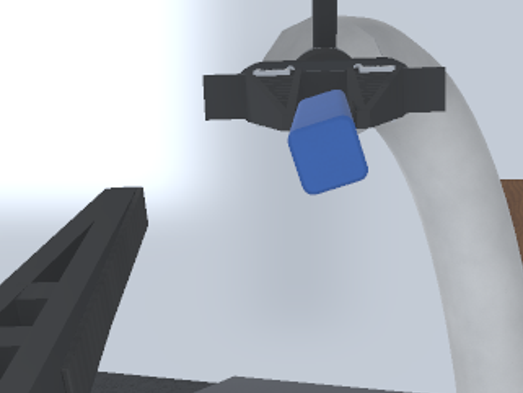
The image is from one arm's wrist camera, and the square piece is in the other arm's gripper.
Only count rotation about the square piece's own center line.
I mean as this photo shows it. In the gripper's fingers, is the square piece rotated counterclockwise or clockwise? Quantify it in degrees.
15 degrees counterclockwise
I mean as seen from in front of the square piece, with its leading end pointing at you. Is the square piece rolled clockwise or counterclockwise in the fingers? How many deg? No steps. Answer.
15 degrees counterclockwise
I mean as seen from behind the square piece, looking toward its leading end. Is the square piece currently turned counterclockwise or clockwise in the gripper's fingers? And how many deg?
15 degrees clockwise
